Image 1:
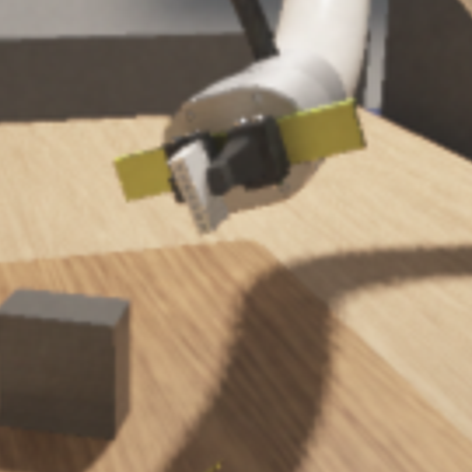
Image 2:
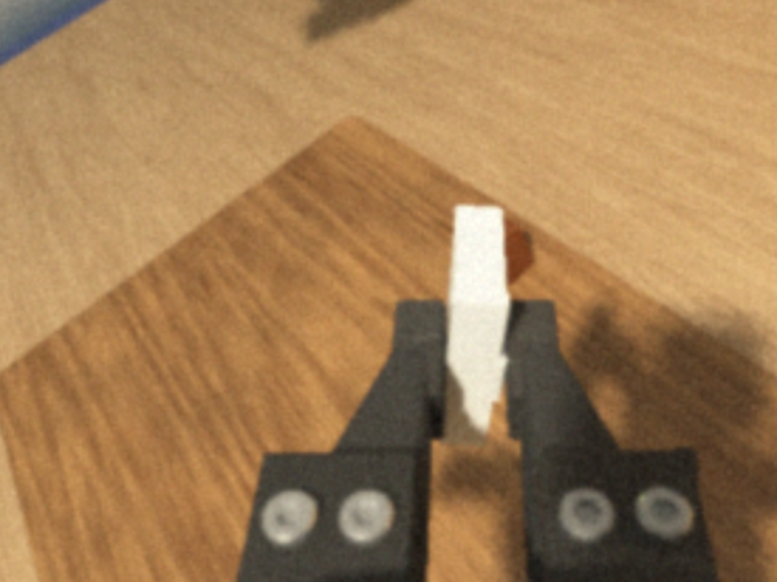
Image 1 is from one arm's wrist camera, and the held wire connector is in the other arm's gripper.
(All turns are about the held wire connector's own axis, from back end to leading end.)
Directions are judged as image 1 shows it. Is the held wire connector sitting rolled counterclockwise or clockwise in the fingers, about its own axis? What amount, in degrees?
Counterclockwise, 5°
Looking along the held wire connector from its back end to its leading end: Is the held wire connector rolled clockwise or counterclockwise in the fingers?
Clockwise
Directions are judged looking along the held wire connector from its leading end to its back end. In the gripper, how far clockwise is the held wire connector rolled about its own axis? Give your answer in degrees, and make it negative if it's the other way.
-5
